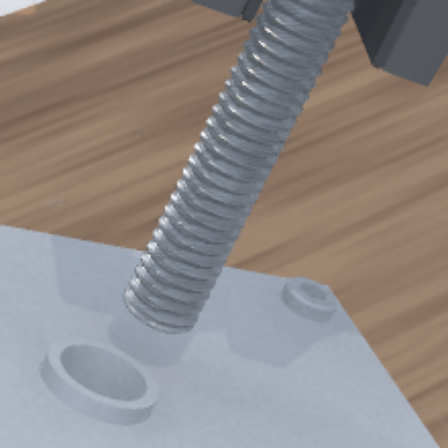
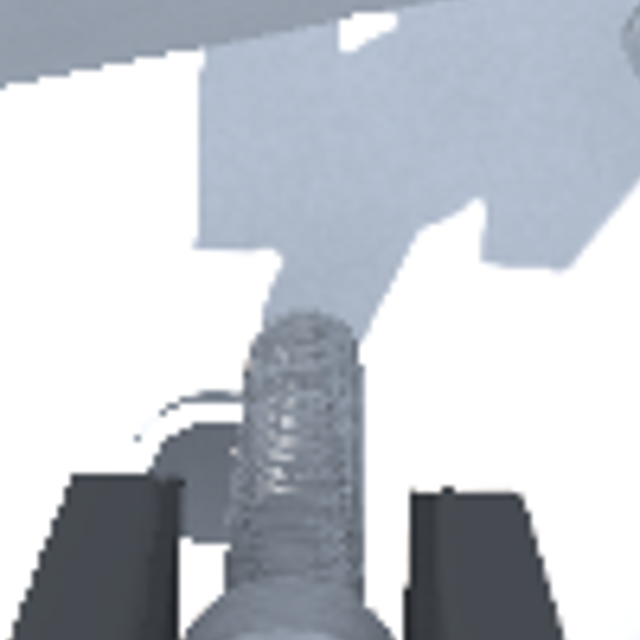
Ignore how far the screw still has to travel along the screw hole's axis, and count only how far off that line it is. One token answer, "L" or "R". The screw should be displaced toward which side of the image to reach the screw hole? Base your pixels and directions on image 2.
L

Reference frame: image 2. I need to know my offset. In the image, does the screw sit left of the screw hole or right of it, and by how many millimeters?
Right of it, 5.3 mm

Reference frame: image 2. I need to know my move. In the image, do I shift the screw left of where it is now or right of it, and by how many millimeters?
Left of it, 5.3 mm

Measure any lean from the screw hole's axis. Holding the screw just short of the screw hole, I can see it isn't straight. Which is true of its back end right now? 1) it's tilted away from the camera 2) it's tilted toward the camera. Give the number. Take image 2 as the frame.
1

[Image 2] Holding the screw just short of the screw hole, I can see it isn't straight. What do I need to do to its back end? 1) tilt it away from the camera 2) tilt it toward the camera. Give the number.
2

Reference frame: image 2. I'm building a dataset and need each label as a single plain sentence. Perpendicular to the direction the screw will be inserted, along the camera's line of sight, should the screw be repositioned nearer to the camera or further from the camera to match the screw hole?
It should be repositioned further from the camera.

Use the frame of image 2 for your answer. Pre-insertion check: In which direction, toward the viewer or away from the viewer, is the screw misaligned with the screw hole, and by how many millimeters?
Toward the viewer, 10.1 mm

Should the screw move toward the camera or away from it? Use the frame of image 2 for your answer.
away
